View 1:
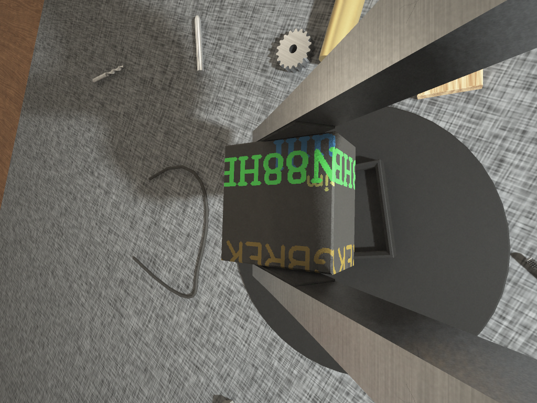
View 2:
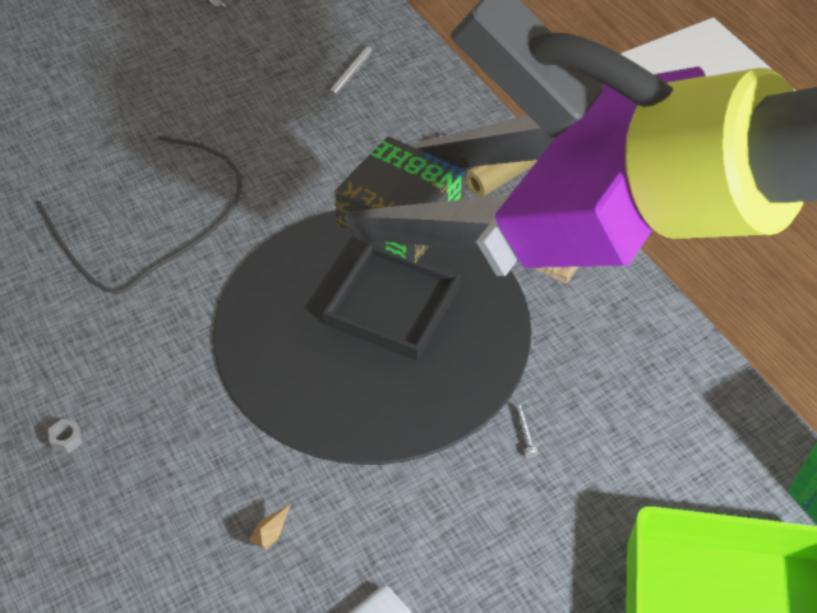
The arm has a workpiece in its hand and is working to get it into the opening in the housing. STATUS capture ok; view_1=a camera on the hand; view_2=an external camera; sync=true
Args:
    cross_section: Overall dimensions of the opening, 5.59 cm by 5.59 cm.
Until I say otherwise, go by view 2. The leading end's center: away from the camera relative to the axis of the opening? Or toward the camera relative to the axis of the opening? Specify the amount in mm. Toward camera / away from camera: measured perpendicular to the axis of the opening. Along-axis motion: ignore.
away, 2.2 mm
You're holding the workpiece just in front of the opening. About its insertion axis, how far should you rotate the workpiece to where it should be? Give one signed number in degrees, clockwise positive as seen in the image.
-8°
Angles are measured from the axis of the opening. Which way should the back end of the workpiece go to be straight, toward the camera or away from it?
Toward the camera, by 2°.
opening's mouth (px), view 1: (338, 213)
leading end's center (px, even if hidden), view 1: (301, 205)
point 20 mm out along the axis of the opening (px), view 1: (328, 213)
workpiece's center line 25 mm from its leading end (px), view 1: (276, 202)
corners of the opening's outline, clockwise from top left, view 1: (297, 180), (374, 166), (386, 251), (306, 255)
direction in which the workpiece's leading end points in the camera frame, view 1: [0.52, 0.06, 0.85]
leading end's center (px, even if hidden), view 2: (400, 216)
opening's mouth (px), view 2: (392, 293)
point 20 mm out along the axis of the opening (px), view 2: (392, 272)
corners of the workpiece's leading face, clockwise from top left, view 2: (388, 172), (462, 207), (414, 262), (338, 225)
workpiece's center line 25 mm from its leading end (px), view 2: (401, 184)
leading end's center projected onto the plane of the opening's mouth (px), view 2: (401, 290)
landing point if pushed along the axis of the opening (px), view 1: (343, 206)
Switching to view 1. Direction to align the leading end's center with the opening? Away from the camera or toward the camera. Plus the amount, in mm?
away, 3.3 mm
